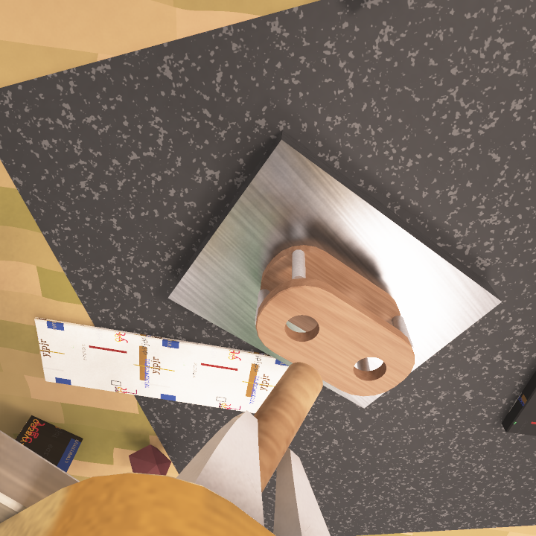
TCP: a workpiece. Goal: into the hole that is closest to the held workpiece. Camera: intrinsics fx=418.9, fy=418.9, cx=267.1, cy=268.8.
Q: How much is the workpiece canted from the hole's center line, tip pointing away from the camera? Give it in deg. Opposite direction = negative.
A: 5
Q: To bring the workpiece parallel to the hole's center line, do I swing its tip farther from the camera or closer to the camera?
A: closer
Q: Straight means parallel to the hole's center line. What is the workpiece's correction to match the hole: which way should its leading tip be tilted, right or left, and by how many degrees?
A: Left, 24 degrees
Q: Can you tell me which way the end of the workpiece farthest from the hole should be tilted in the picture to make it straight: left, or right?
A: Right
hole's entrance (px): (302, 328)
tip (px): (304, 378)
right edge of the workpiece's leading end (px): (322, 384)
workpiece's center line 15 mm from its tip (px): (283, 410)
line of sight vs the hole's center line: 40°
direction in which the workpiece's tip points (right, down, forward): [0.47, -0.42, 0.78]
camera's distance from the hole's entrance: 15.4 cm
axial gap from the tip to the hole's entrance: 23 mm
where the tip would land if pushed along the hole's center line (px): (303, 330)
